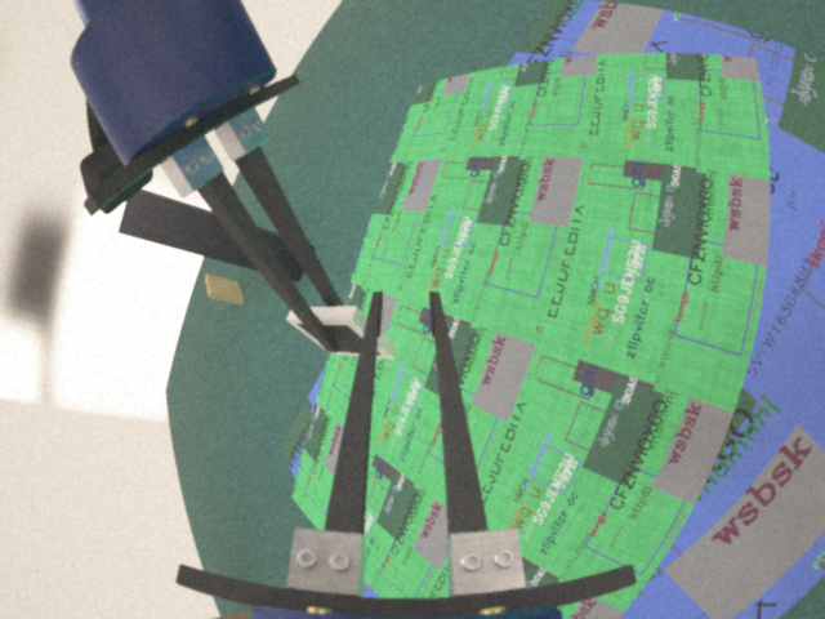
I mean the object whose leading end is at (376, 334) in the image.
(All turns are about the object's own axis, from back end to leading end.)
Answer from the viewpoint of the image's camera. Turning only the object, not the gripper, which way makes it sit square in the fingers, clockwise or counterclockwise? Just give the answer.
Clockwise
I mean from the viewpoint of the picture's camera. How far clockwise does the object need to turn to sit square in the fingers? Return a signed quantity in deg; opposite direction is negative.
13.5
